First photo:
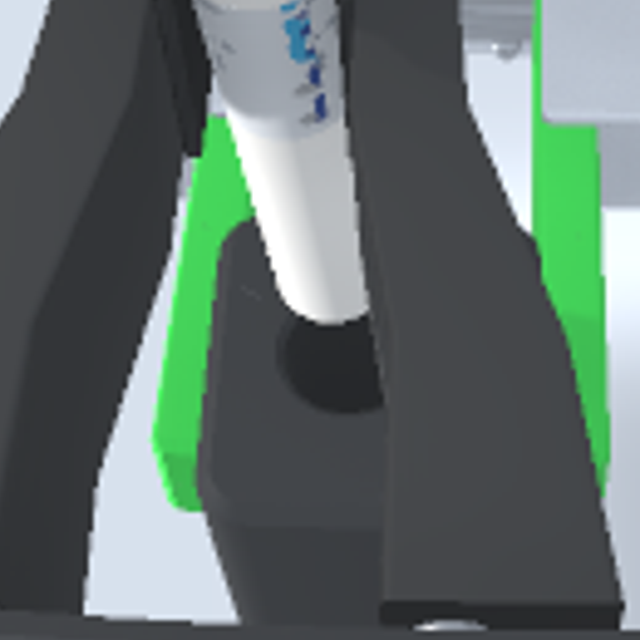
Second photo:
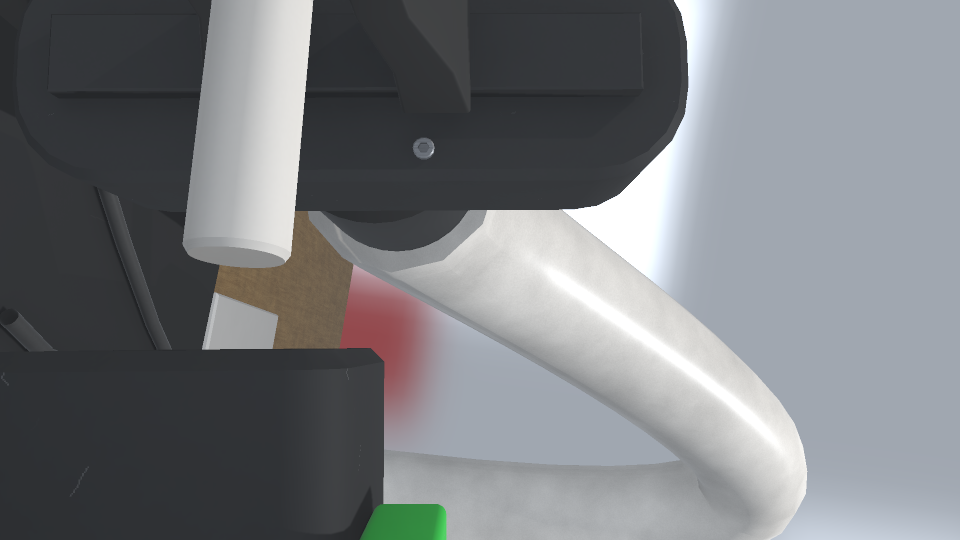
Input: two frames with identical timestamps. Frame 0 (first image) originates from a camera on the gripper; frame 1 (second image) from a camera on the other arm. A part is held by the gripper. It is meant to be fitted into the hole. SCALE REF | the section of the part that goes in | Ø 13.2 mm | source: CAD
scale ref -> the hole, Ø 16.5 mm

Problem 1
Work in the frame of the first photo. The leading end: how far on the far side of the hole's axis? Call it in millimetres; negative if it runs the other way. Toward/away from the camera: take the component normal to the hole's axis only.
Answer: 3.7
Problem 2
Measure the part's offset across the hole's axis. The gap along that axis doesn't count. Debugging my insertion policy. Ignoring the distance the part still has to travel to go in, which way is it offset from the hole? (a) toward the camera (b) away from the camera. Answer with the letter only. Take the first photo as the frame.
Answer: b
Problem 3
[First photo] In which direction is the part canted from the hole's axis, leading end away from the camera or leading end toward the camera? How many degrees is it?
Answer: away, 6°
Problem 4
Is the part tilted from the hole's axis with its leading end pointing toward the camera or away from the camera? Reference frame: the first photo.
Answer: away
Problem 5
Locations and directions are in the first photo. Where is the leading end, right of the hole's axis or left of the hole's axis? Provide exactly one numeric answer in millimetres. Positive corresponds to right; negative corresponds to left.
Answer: -0.9
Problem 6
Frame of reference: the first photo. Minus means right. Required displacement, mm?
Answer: -0.9 mm
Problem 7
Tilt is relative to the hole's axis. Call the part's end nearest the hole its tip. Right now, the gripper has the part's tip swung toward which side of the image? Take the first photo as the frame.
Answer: Right
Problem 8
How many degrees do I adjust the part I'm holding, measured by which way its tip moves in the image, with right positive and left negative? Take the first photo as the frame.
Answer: -3°
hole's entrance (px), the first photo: (349, 350)
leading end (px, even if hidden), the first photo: (334, 275)
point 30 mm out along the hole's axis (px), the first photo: (335, 212)
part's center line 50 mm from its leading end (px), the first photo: (279, 39)
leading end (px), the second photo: (237, 257)
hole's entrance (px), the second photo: (232, 349)
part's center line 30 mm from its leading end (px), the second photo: (259, 43)
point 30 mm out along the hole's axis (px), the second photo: (238, 125)
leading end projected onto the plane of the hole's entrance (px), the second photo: (234, 349)
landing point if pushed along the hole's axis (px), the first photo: (339, 325)
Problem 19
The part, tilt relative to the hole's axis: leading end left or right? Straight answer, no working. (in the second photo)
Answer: left
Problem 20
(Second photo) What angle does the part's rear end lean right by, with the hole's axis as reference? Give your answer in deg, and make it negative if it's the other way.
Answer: 4
